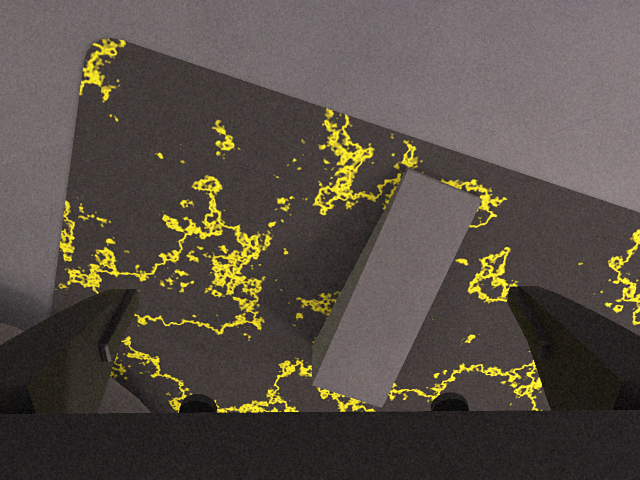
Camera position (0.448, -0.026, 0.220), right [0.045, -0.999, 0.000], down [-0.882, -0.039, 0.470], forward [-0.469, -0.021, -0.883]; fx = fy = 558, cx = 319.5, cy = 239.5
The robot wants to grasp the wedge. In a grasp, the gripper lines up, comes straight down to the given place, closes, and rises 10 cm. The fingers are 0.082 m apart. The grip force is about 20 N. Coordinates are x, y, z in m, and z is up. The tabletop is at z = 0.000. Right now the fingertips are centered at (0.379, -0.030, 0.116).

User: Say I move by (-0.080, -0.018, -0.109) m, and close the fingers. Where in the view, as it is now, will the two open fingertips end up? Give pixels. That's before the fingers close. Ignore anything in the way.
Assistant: (264, 309) and (442, 308)

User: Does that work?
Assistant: Yes.
